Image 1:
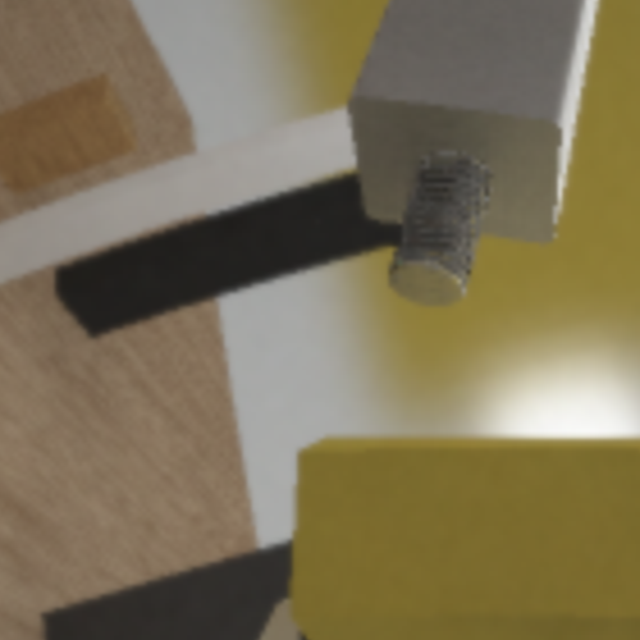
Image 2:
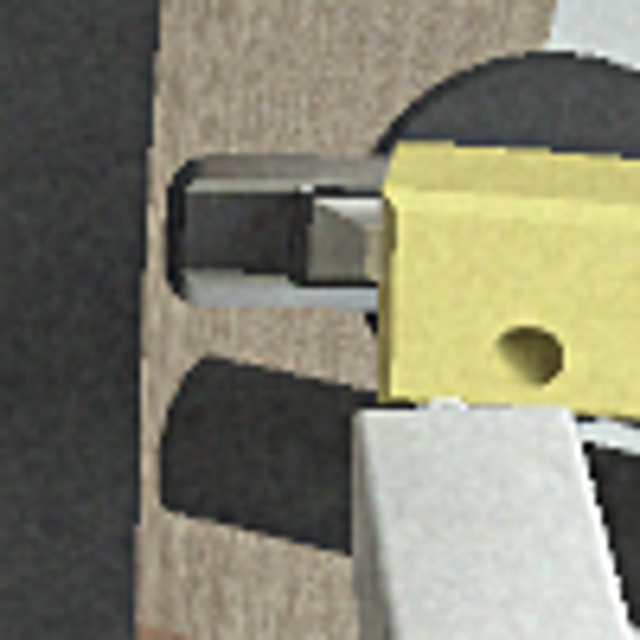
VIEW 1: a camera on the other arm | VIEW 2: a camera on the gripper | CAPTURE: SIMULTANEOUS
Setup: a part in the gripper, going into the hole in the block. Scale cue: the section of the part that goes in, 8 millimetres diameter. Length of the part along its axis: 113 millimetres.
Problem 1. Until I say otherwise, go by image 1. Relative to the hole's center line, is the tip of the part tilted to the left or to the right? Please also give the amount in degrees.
10.8° left
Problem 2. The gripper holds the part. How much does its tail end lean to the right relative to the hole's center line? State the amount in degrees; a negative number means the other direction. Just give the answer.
10.8
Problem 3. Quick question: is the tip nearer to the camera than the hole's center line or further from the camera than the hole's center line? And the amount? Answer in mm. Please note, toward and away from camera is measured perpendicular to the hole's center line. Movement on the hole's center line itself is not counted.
1.3 mm further
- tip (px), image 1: x=425, y=286
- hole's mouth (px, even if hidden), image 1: x=505, y=463
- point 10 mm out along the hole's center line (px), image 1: x=505, y=364
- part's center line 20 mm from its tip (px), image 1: x=467, y=133
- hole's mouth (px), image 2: x=527, y=357
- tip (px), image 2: x=444, y=429
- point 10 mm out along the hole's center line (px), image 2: x=522, y=400
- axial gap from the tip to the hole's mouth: 19.0 mm
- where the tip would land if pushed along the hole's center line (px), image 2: x=460, y=345
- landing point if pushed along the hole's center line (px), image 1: x=420, y=467
